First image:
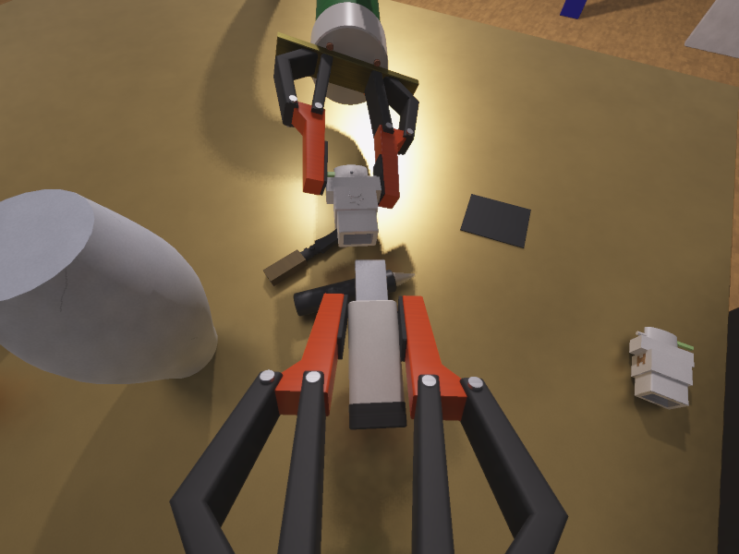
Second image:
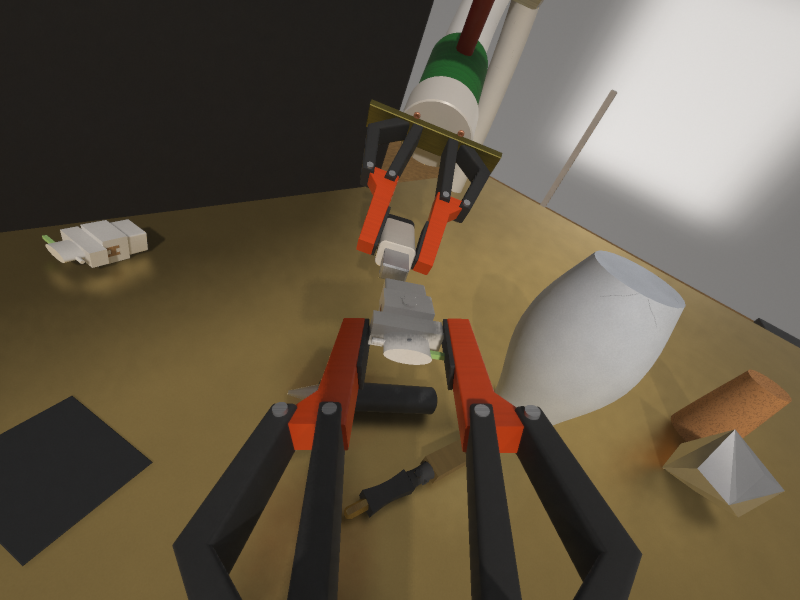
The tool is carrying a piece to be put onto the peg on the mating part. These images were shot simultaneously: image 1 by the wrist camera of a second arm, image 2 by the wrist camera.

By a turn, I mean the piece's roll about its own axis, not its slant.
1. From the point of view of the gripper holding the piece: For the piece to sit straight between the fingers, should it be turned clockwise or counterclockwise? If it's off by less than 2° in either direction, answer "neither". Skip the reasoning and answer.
Counterclockwise
